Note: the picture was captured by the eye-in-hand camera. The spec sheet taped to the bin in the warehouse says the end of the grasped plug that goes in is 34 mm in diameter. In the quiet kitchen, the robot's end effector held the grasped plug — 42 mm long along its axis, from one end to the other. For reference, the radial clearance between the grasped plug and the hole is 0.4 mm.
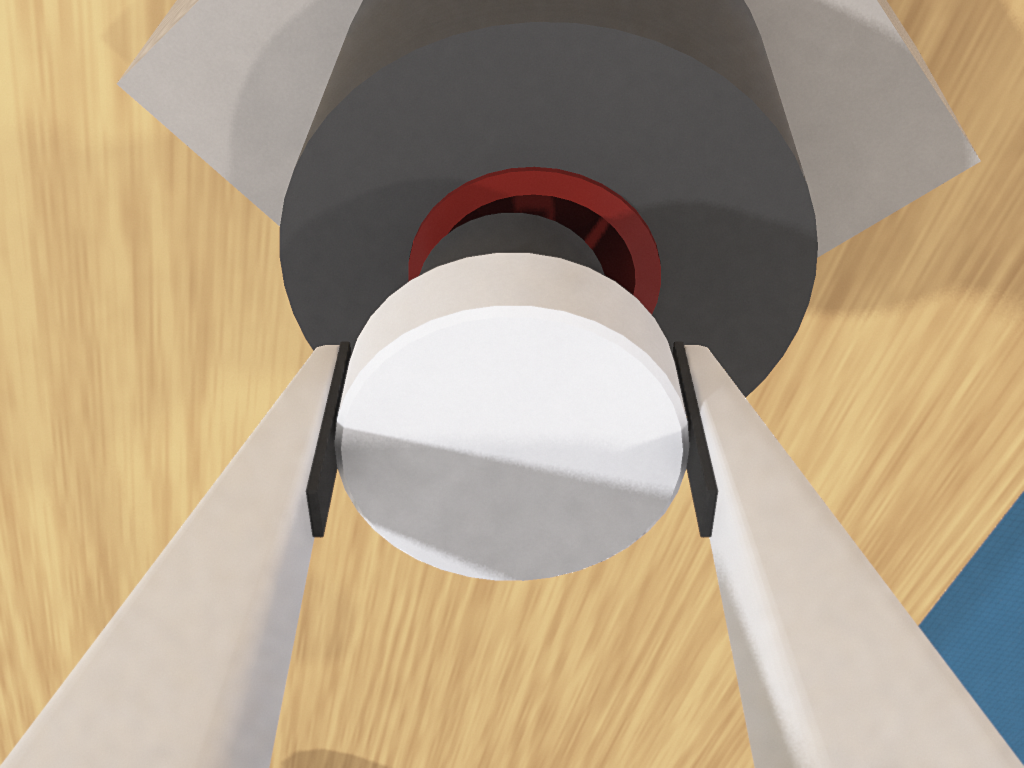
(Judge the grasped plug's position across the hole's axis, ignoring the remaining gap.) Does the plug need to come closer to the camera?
No.

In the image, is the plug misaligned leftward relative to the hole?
Yes

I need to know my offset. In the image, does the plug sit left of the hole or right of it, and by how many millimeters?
Left of it, 4 mm

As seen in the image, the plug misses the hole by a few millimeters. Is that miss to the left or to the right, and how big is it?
To the left, 4 mm

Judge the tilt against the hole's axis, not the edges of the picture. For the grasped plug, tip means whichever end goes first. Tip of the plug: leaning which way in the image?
Left

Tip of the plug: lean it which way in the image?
Right

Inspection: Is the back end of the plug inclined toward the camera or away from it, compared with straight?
The back end is inclined 6° toward the camera.

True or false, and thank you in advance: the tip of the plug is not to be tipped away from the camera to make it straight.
True
